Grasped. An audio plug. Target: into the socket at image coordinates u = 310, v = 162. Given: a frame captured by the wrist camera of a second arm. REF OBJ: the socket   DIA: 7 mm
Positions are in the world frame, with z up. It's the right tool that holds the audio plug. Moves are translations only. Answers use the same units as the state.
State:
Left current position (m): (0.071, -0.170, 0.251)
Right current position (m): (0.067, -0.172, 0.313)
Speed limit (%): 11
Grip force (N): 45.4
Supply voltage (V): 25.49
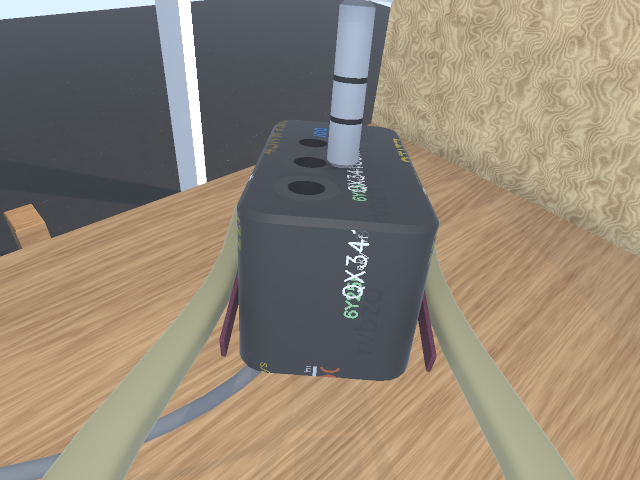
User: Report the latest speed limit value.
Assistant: 11%
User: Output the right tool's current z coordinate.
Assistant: 0.313
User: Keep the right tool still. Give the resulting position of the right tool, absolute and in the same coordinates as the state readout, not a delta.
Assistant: (0.067, -0.172, 0.313)
